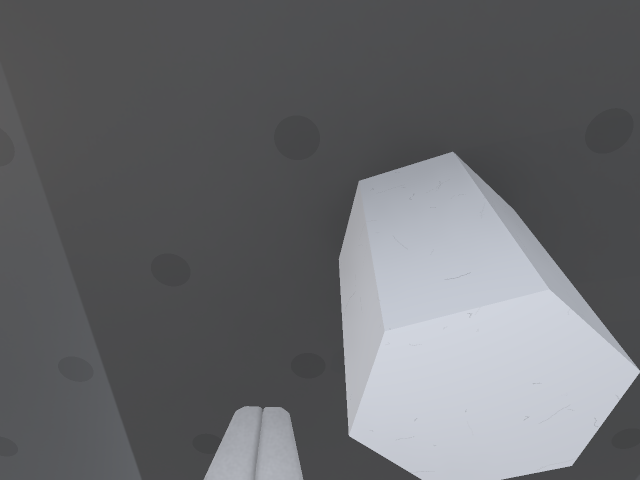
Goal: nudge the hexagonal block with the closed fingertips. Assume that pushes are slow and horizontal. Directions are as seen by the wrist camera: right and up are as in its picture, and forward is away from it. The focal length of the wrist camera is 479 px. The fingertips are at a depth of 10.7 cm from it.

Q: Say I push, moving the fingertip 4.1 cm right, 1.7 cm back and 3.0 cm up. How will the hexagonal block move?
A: It slides, and turns counterclockwise by about 50° (seen from above).

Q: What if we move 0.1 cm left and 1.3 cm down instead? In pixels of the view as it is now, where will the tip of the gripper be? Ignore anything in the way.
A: (260, 471)
